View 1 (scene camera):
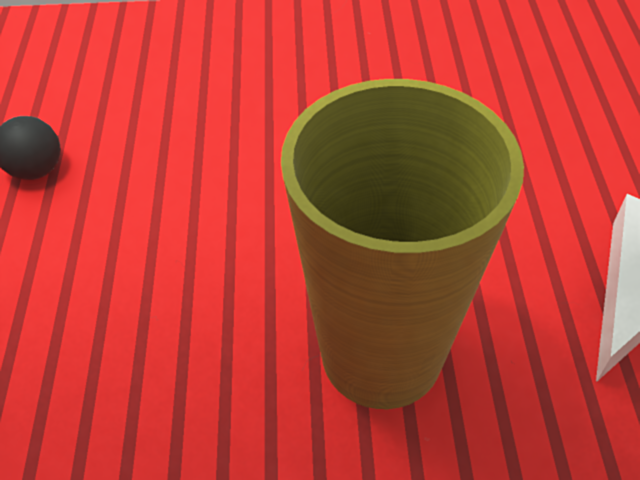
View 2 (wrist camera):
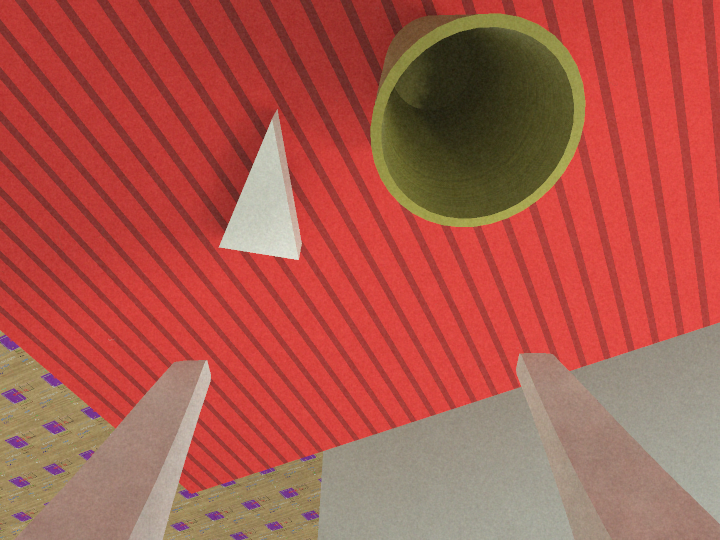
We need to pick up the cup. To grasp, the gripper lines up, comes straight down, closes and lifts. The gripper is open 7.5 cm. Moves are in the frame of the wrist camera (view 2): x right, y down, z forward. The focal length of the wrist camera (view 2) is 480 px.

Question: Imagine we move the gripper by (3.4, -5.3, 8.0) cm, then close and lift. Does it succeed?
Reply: No

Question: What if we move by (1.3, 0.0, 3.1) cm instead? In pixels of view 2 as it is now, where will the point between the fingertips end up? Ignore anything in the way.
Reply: (403, 343)

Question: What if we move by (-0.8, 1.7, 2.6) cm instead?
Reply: (335, 405)
